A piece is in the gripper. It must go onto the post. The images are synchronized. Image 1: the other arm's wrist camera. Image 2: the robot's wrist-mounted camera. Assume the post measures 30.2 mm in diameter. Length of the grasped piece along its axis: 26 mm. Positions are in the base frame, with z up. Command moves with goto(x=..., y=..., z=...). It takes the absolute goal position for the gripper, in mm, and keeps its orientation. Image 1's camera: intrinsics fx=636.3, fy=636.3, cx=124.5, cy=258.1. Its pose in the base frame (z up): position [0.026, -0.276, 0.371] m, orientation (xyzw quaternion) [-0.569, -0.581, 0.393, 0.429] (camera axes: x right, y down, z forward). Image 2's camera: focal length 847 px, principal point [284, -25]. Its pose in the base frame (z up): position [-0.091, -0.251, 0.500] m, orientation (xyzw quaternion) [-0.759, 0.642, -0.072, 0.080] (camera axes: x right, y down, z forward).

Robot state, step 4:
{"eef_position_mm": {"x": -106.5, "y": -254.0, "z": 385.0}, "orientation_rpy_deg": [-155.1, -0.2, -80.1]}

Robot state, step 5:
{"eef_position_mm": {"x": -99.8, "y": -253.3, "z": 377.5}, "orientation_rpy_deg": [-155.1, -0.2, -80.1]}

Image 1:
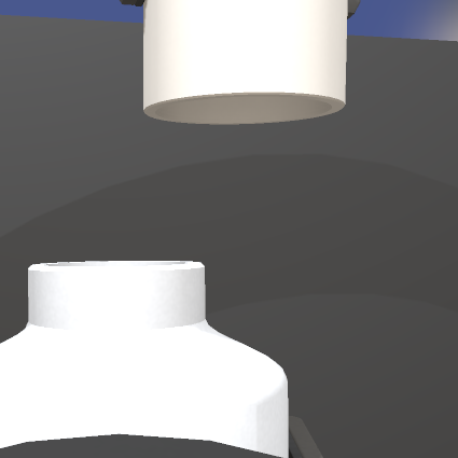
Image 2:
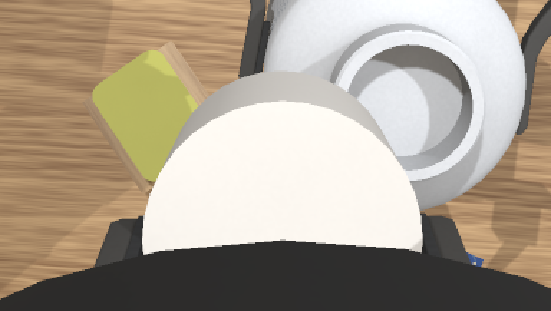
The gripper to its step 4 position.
goto(x=-106.5, y=-254.0, z=385.0)
